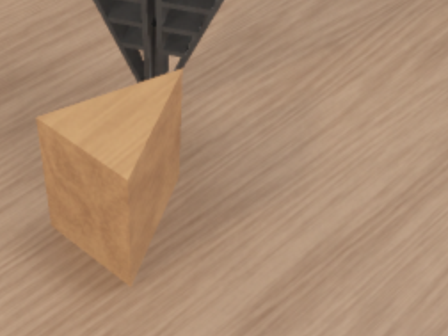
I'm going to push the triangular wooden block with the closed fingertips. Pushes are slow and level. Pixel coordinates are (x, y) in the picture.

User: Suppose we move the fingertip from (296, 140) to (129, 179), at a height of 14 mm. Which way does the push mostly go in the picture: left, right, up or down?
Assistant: left

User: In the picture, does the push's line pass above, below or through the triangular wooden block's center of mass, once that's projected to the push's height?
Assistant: Above it

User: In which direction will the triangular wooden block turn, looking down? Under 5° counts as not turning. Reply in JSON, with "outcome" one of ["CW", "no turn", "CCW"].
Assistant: {"outcome": "CCW"}
